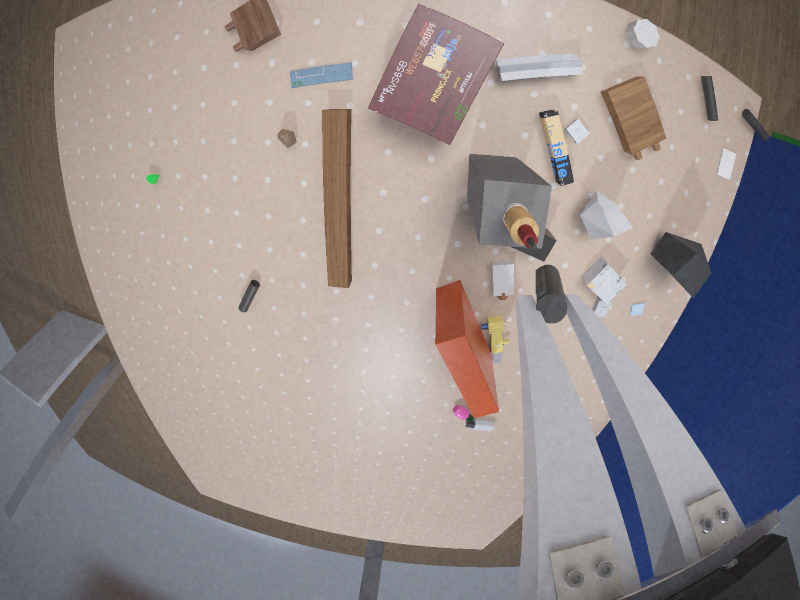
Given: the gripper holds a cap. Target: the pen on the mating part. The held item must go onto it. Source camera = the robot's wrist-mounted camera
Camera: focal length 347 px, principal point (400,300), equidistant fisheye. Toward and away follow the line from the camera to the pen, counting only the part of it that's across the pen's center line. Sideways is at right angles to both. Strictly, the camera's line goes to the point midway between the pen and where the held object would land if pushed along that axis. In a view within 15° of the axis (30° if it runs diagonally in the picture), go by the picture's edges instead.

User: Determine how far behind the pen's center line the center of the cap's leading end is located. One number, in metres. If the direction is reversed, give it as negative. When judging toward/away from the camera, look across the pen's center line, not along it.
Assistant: 0.0137

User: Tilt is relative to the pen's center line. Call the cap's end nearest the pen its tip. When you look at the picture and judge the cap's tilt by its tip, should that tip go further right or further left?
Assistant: The tip should go further left.

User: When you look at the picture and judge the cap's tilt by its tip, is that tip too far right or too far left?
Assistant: The tip is too far right.

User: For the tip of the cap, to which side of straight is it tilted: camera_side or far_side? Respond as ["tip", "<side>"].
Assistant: ["tip", "far_side"]

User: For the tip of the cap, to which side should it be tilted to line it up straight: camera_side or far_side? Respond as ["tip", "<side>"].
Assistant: ["tip", "camera_side"]

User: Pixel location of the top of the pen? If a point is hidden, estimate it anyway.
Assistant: (534,248)

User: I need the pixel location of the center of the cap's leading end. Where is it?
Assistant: (547,276)

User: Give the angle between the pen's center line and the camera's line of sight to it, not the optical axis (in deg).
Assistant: 29

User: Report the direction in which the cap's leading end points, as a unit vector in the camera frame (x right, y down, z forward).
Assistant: [0.36, -0.34, 0.87]

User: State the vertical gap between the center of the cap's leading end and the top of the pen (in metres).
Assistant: 0.0079

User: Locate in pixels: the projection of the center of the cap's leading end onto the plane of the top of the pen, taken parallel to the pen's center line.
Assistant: (544,268)
